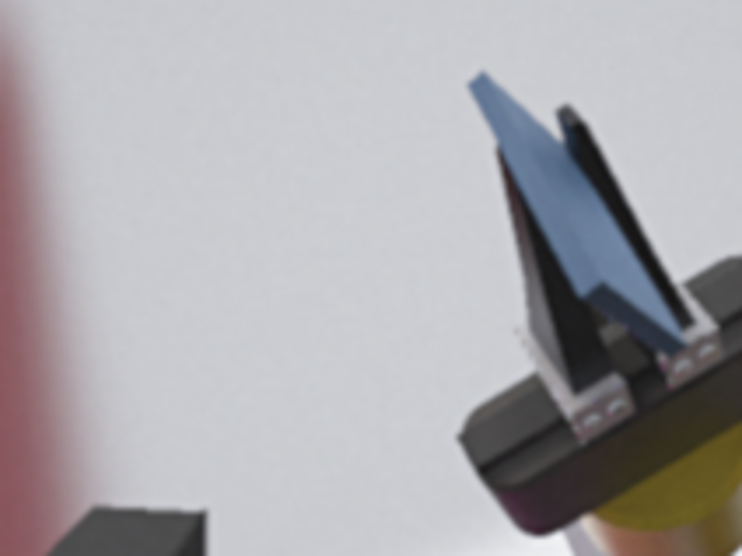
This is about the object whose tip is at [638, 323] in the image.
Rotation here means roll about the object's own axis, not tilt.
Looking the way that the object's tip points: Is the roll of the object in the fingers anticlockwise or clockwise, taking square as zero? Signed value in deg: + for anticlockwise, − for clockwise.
-19.9
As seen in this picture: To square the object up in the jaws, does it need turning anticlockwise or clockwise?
Clockwise
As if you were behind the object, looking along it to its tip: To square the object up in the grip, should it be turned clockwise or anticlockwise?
Anticlockwise
